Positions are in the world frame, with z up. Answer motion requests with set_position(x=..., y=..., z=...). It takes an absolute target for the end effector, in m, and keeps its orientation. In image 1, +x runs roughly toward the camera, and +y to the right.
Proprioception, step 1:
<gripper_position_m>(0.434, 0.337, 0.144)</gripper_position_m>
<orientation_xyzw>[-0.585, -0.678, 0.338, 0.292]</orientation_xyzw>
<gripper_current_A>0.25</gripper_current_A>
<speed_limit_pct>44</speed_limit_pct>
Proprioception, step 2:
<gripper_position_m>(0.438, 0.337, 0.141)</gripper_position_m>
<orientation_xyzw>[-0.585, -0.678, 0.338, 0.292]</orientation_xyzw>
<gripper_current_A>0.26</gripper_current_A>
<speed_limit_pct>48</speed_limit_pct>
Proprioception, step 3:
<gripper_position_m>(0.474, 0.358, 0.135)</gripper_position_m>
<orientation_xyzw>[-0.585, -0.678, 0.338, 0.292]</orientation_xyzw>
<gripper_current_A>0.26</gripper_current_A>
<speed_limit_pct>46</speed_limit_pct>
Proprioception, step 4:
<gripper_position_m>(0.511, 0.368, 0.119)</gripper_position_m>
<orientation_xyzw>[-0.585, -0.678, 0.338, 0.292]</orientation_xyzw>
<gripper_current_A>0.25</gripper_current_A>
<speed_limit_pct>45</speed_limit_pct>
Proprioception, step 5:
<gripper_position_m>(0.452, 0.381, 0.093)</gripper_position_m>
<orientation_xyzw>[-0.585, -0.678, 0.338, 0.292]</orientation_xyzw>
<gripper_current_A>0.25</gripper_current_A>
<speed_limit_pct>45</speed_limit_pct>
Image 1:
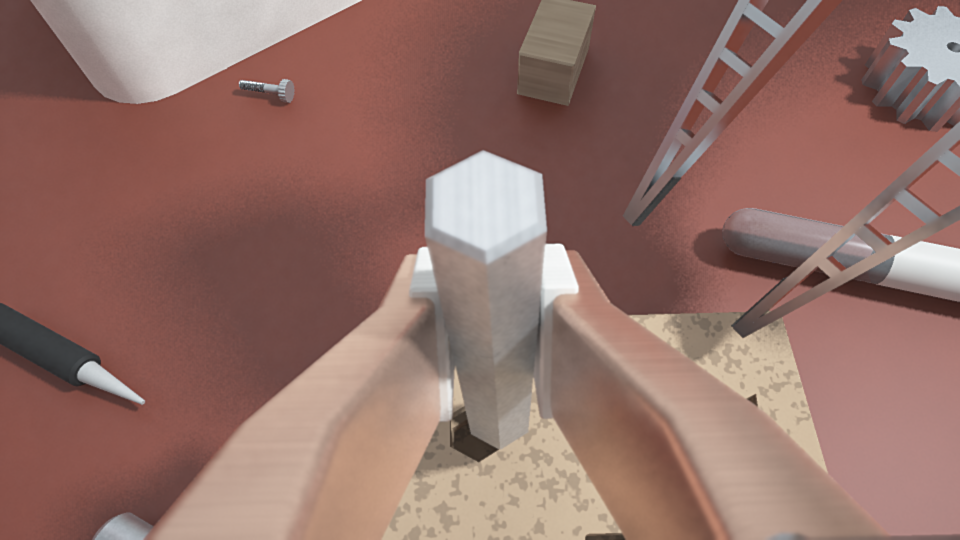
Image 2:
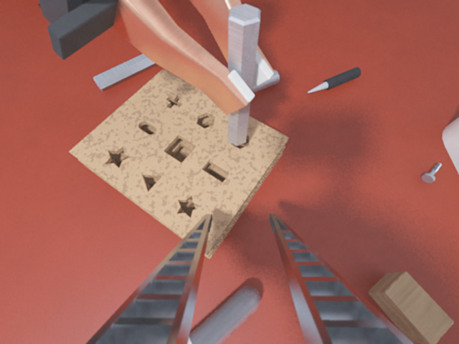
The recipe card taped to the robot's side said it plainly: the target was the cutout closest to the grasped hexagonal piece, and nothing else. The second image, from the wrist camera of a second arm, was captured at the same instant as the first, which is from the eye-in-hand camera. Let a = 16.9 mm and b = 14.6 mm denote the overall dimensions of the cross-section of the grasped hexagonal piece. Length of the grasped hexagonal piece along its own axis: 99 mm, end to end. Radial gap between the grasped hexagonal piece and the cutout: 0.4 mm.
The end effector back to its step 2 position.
set_position(x=0.438, y=0.337, z=0.141)
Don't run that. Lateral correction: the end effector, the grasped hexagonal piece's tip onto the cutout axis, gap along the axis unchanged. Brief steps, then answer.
Now at (0.452, 0.381, 0.093)
Move by (0.001, -0.006, 0.000)
x: 0.452 + 0.001 = 0.453
y: 0.381 - 0.006 = 0.375
z: 0.093 + 0.000 = 0.093
So: set_position(x=0.453, y=0.375, z=0.093)
